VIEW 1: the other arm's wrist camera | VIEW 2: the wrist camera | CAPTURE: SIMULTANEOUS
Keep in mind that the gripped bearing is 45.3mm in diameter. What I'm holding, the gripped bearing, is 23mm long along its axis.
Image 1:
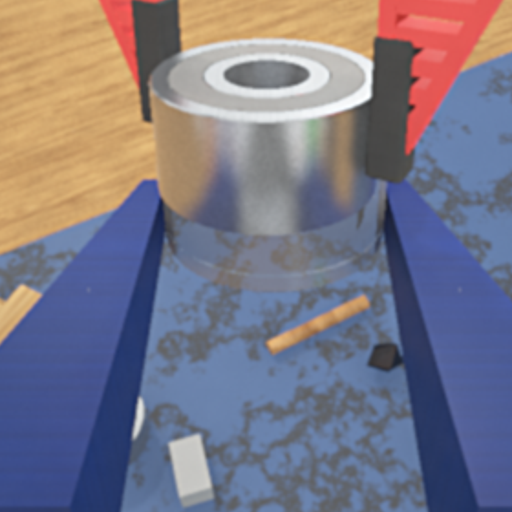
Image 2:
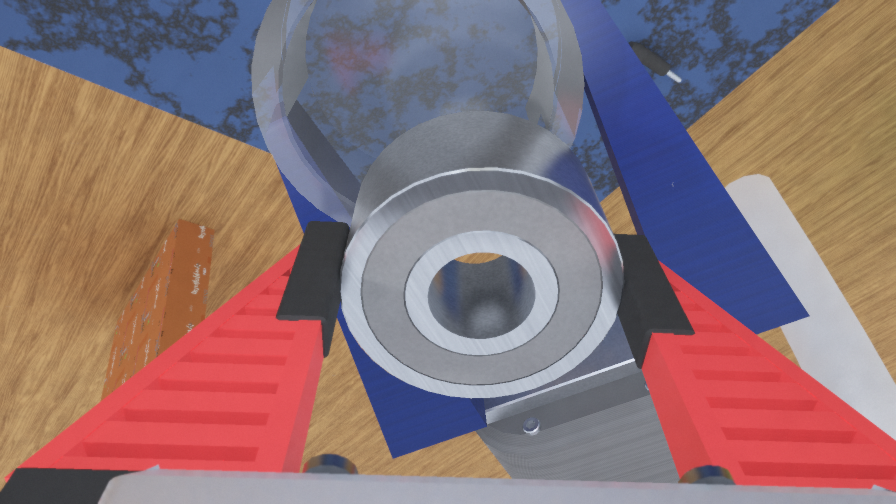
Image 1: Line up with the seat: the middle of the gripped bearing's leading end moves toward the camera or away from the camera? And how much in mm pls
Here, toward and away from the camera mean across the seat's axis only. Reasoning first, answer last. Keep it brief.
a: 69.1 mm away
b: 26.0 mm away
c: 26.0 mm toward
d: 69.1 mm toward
Image 1: leading end at [267, 176], seat at [274, 126]
Image 2: leading end at [475, 225], seat at [418, 103]
Let g be the gap along the axis, d the offset away from image 1's camera, and s the offset to the right in image 1
s ≈ -1.5 mm
In image 1 it looks -10.4 mm out along the axis: 0.91 g + 0.41 d = -10.4
In image 2 it looks 21.4 mm out along the axis: 0.34 g - 0.79 d - 0.5 s = 21.4
Solving: g = 0.3 mm, d = -26.0 mm
Final answer: b

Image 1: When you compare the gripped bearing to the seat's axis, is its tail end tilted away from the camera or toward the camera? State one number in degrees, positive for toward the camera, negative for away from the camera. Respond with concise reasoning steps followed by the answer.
If it were straight, the gripped bearing would be seen about 62° from end-on
It's seen about 62° from end-on
Its tail end leans 62 - 62 = 0°
Final answer: 0

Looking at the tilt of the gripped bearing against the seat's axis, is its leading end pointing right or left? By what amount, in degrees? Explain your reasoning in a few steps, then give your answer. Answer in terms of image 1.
Leading end at [267, 176]
20 mm back along its center line: [266, 86]
If it were straight, that would be at [266, 86]
The difference has a component of 0.0 px left
At about 5.1 px/mm, that's 0.0 / 5.1 = 0.0 mm
Its tail end leans asin(0.0 / 20) = 0° that way
Final answer: 0 degrees
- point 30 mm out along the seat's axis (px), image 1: [273, 2]
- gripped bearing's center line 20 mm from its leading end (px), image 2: [480, 288]
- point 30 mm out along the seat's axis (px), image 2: [412, 184]
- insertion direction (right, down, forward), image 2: [-0.01, -0.54, 0.84]
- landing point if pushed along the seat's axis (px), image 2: [475, 225]
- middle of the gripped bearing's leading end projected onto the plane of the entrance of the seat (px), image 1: [267, 176]

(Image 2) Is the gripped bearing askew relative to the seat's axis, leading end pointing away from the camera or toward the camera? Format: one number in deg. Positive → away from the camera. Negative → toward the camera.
0

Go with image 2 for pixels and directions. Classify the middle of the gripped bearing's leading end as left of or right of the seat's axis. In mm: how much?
right, 9.6 mm

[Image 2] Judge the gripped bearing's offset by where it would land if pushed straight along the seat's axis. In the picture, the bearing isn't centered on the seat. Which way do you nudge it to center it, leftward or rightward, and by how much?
Leftward, 9.6 mm
